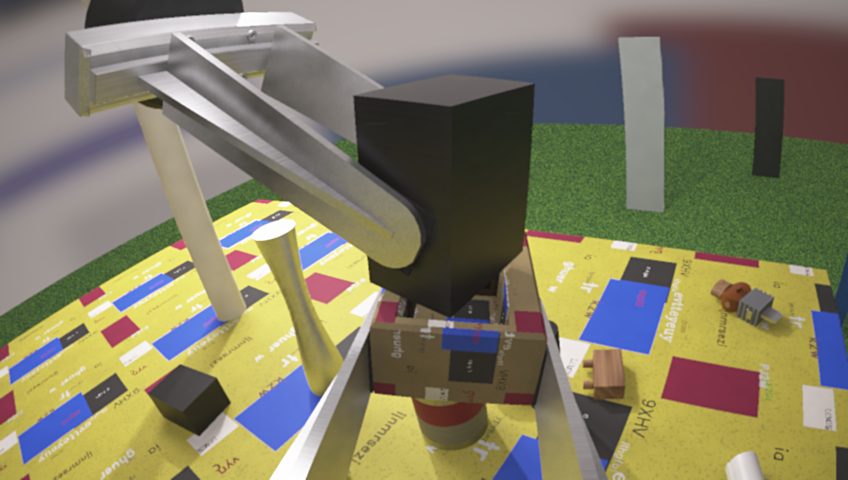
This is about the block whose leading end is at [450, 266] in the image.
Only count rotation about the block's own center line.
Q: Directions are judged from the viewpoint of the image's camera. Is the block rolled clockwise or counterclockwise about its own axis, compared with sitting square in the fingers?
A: Clockwise
